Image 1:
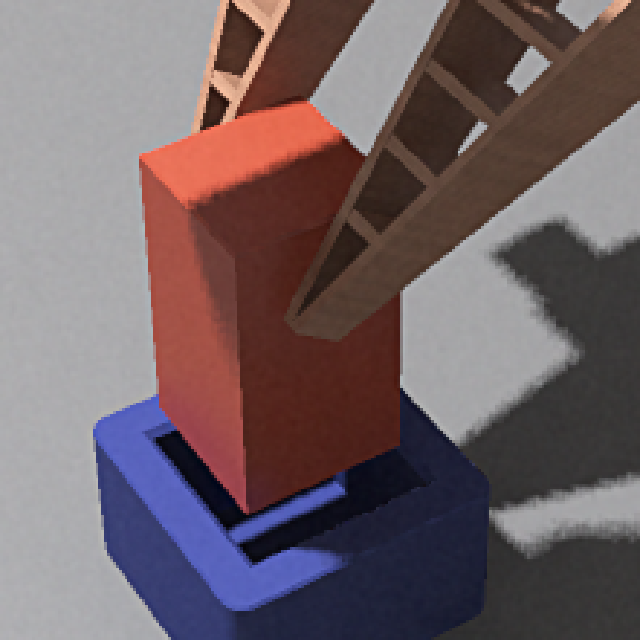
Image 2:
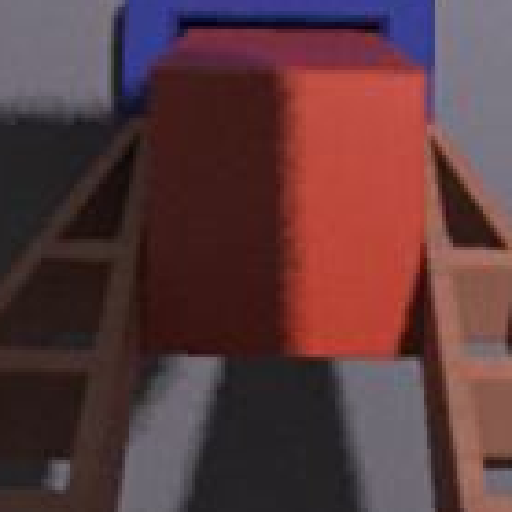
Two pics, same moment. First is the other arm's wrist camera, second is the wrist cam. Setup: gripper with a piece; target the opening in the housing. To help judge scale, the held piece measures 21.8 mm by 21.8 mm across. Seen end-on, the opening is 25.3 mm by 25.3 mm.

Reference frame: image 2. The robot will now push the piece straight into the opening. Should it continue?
Yes. It's lined up and straight, so slide it straight in.
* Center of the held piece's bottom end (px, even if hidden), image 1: [278, 428]
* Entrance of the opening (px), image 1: [288, 455]
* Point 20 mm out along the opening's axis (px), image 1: [284, 339]
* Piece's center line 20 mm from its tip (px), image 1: [274, 309]
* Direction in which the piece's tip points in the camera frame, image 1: [0.03, 0.76, 0.65]
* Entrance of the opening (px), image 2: [277, 126]
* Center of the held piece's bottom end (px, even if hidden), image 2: [282, 124]
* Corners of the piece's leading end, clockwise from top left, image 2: [195, 31], [373, 35], [370, 218], [189, 215]
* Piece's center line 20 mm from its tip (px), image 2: [283, 158]
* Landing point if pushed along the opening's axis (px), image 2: [282, 117]
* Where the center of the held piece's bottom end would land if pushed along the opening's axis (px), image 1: [279, 455]
